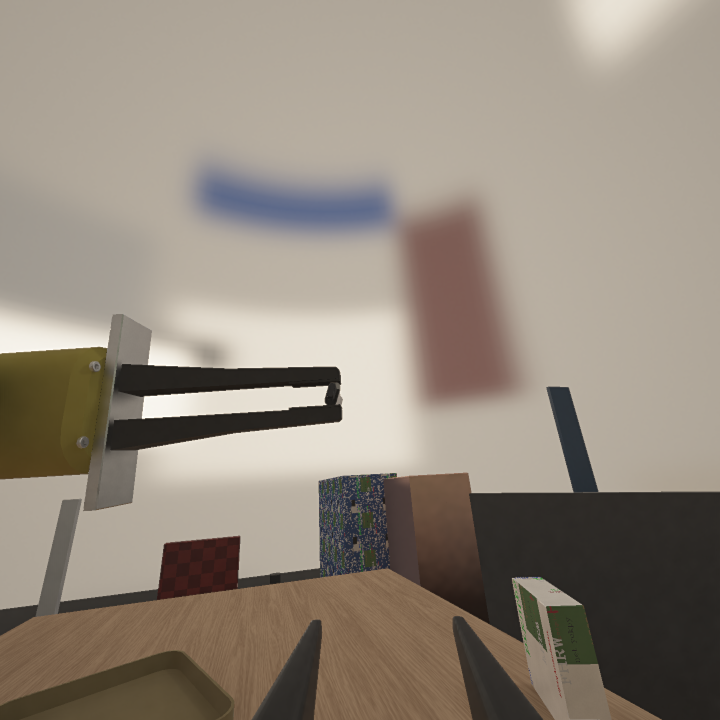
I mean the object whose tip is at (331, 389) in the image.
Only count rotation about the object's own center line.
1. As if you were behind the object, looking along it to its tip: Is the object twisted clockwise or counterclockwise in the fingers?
counterclockwise
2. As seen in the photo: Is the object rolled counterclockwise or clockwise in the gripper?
clockwise
